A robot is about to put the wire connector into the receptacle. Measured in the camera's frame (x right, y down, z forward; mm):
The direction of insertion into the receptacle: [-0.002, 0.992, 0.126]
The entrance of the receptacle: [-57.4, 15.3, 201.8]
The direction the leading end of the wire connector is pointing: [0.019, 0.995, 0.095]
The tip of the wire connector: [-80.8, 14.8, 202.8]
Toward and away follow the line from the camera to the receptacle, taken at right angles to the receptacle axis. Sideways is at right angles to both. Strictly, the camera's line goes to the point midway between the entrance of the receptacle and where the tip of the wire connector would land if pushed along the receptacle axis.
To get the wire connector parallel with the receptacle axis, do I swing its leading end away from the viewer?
Yes

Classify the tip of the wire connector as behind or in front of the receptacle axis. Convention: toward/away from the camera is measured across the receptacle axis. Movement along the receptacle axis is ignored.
Behind

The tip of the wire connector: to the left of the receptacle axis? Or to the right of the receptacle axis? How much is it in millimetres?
Left, 22 mm

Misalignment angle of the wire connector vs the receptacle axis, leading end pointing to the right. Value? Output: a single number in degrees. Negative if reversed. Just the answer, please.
+1
